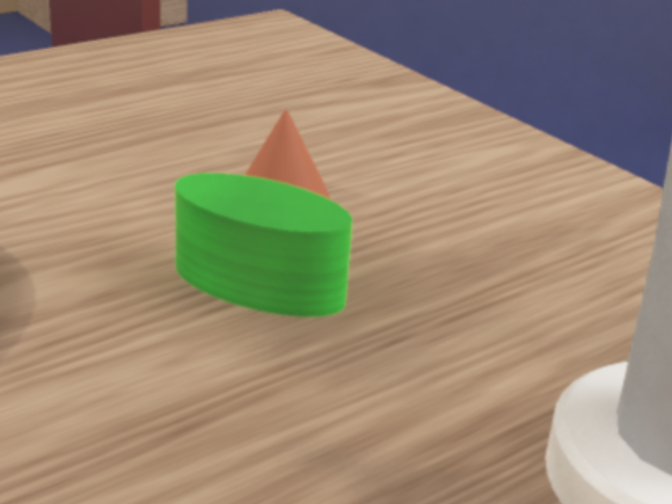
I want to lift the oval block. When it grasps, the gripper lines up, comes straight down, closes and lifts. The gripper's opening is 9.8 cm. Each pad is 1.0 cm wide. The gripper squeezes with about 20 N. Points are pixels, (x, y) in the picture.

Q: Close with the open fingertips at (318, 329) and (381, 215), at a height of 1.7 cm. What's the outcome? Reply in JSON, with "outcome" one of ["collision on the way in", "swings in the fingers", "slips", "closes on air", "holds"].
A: {"outcome": "slips"}
